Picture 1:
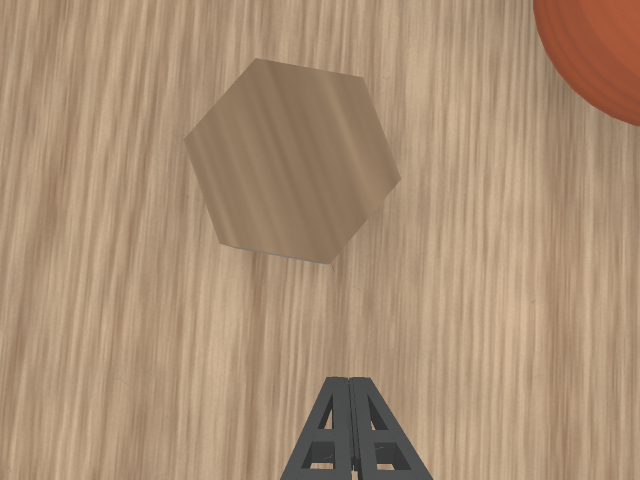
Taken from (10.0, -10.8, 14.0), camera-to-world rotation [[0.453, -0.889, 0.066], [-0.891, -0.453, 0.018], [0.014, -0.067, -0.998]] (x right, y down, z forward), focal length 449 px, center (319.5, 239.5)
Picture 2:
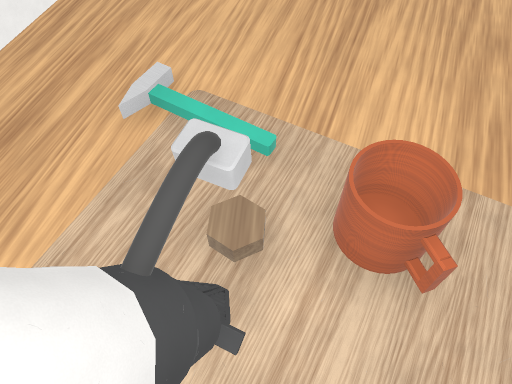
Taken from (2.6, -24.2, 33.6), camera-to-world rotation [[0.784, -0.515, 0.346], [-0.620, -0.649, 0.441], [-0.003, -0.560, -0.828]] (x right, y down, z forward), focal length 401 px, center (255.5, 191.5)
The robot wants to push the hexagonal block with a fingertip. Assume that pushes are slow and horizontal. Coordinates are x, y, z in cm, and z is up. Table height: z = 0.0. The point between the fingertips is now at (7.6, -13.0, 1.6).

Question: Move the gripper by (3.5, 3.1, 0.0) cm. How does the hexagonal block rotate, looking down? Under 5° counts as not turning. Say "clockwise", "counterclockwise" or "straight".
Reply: straight
